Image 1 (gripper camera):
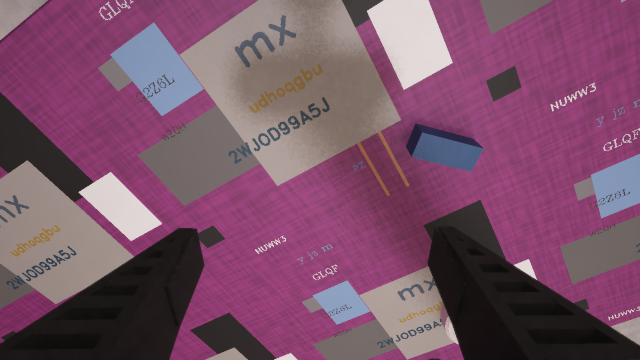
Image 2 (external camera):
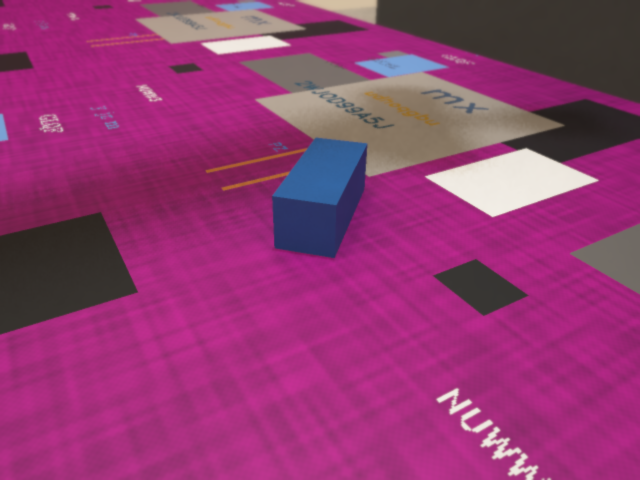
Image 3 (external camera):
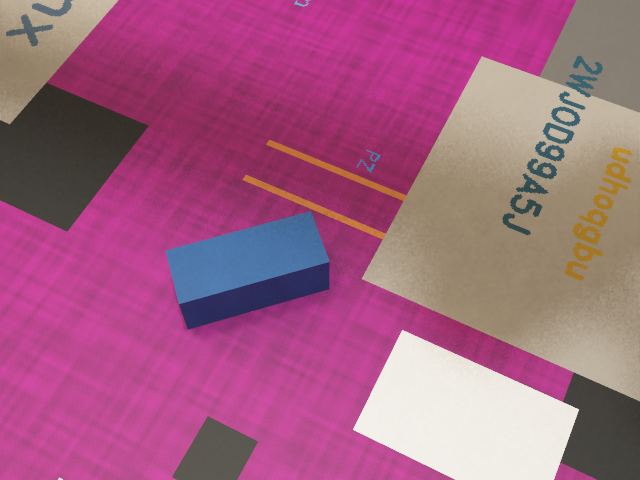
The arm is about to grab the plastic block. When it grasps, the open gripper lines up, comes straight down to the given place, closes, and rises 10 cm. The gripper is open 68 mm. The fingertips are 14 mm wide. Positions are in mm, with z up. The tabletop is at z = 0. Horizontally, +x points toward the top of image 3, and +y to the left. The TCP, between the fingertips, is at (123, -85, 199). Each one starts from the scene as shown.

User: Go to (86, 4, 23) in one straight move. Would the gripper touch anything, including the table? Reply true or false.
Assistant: false

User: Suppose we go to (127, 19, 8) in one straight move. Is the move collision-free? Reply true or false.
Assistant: false

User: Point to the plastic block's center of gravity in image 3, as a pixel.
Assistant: (249, 270)

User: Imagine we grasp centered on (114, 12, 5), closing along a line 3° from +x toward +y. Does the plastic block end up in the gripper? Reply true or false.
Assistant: true

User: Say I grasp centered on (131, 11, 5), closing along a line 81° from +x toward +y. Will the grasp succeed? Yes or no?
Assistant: No

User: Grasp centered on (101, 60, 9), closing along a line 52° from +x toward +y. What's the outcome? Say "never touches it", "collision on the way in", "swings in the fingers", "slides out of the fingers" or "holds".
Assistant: slides out of the fingers
